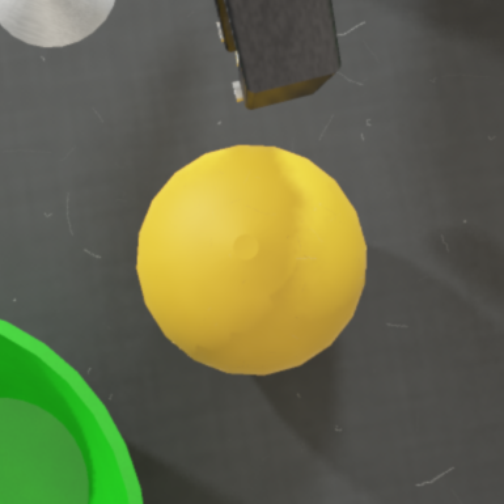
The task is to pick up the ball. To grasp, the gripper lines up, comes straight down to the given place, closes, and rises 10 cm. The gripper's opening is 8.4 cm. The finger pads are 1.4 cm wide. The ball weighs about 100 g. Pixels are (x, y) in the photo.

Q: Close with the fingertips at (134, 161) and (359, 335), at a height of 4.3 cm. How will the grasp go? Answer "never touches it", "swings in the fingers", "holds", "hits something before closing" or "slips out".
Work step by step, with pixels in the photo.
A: Way in: clear.
The fingers overlap it by 2.6 cm from their tips.
Width at the pads: 6.6 cm
Once gripped, the pads press on it about 10° from head-on.
Weight: about 100 g
Center of mass: (252, 260), 0.1 cm horizontally from the middle of where it's gripped
The pads can hold that.
Answer: holds
